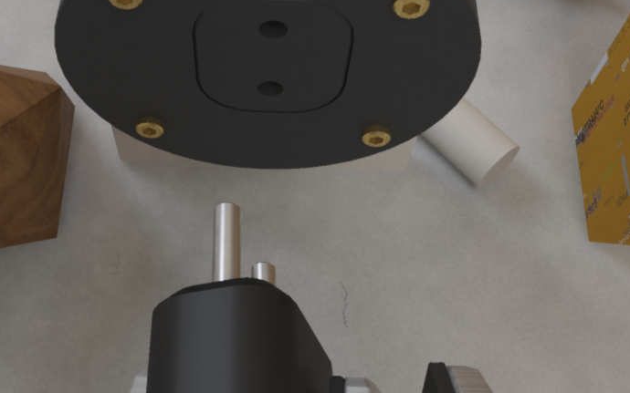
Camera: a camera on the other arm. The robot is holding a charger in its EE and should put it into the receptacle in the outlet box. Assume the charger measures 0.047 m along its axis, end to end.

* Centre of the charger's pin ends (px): [246, 238]
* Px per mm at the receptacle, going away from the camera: 3.1
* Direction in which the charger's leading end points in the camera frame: [0.01, -0.76, 0.65]

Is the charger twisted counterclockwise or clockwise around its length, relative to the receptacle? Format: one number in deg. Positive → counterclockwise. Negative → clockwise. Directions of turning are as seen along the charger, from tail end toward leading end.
18.7

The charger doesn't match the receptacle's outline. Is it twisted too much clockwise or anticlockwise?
anticlockwise

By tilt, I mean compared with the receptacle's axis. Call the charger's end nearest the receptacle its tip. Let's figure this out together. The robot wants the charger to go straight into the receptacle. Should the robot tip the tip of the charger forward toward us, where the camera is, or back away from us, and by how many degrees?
Forward toward us, 8.9 degrees.

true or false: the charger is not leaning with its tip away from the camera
false
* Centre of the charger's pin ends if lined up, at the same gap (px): [265, 237]

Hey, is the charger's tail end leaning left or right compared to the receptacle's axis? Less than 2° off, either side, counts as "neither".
Right

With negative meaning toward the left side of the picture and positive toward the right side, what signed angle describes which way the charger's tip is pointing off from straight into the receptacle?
-2.5°
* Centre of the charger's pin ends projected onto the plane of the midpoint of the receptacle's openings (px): [254, 62]
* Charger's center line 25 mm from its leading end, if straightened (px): [239, 390]

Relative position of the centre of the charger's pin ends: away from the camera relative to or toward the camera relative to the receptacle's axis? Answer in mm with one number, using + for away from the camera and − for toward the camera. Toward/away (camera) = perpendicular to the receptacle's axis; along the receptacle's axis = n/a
1
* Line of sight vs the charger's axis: 57.4°
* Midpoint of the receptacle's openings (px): [271, 60]
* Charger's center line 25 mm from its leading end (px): [246, 381]
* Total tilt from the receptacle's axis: 9.2°
